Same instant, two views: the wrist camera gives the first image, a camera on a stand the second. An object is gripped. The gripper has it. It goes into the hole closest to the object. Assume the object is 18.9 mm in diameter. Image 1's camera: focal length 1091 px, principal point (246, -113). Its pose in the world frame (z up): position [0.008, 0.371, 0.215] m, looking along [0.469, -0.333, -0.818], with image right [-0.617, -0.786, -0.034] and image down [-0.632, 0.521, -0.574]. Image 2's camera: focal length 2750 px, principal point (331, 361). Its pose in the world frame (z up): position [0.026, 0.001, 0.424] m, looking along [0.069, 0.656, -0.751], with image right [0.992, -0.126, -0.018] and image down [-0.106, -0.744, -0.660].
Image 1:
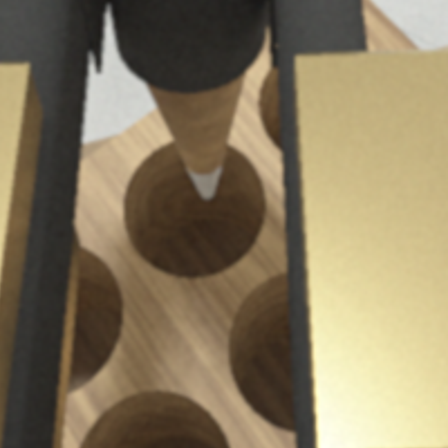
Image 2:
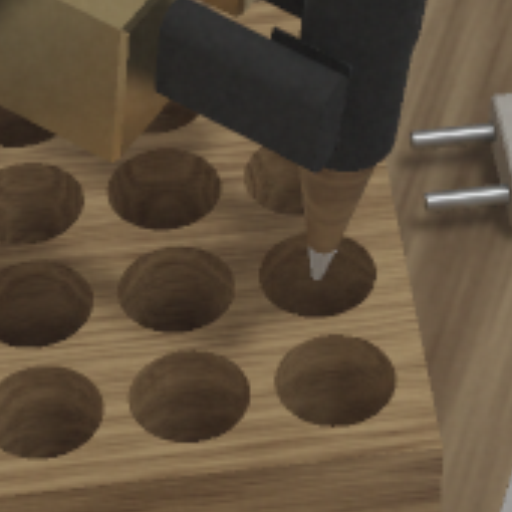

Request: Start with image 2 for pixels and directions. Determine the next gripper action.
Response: Swing the object's rear end 7 degrees left and 5 degrees away from the camera, pivoting on its bottom. Shift the object 2.4 mm away from the camera. Then guide it straight in.
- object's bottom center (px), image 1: (207, 192)
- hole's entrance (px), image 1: (194, 204)
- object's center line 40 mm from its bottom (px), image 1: (191, 34)
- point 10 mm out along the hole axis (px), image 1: (189, 181)
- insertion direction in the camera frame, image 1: [0.03, 0.57, 0.82]
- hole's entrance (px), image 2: (317, 274)
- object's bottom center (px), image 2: (317, 276)
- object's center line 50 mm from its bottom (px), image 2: (347, 95)
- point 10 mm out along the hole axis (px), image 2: (316, 236)
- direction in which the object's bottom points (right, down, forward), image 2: [-0.11, 0.59, 0.80]
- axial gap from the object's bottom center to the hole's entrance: 1.9 mm
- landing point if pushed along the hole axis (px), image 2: (317, 283)
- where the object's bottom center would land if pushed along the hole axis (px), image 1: (208, 197)
